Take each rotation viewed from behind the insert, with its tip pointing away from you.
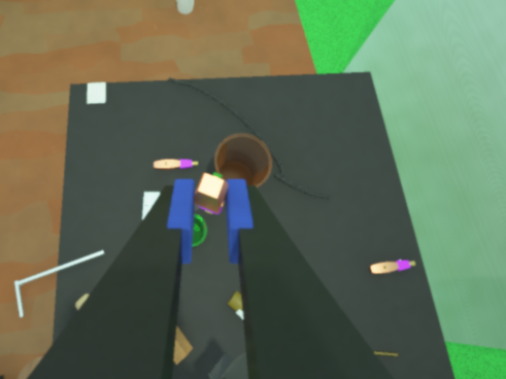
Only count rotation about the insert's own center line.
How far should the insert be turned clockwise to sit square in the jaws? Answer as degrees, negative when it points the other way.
-21
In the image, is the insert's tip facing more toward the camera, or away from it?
away
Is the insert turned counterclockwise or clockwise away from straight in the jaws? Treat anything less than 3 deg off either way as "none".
clockwise
